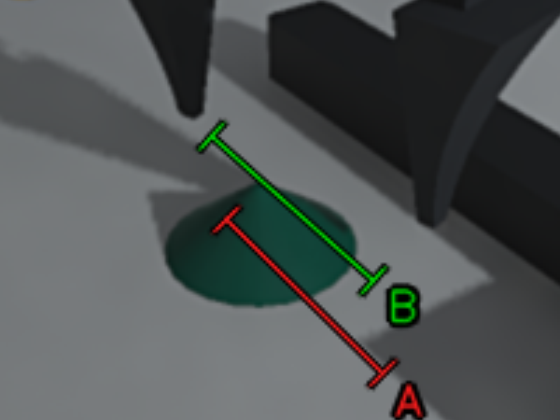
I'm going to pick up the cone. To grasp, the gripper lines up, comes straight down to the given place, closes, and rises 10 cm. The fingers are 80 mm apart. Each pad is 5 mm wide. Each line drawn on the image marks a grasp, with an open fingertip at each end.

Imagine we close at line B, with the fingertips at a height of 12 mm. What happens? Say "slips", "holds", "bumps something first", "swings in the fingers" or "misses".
slips
